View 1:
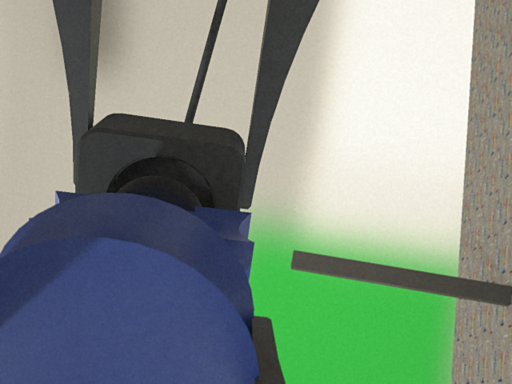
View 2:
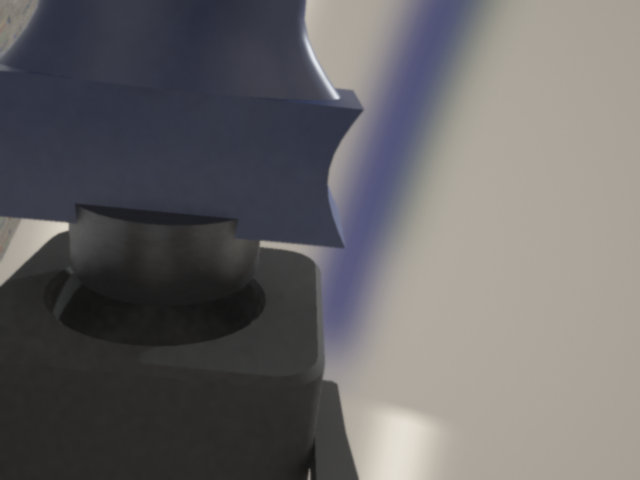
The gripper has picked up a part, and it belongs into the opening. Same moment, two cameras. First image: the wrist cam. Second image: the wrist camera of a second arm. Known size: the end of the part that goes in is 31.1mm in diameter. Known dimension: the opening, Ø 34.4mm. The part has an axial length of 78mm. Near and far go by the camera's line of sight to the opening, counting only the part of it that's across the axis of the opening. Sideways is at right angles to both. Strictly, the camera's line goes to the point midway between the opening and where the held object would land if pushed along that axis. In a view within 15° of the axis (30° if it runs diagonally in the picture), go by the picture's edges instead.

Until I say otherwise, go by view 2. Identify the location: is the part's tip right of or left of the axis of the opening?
right
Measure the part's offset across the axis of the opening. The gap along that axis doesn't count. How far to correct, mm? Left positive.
1.0 mm
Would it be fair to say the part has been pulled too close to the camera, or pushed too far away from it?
pushed
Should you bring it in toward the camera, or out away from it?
In toward the camera
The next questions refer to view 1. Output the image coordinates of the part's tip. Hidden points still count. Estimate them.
[157, 220]
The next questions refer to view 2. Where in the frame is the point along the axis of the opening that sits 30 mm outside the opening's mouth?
[167, 115]
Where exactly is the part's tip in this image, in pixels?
[166, 266]
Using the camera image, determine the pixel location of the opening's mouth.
[159, 291]
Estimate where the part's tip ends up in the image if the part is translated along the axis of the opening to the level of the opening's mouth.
[165, 285]
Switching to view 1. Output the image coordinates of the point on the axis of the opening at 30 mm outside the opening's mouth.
[145, 247]
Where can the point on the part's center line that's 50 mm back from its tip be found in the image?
[128, 301]
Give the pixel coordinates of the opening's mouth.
[161, 208]
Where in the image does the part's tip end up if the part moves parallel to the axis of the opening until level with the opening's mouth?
[158, 216]
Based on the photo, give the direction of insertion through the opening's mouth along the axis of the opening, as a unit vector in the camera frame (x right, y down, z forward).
[-0.03, -0.33, 0.94]
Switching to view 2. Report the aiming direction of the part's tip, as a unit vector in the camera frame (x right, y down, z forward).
[-0.11, 0.93, 0.35]
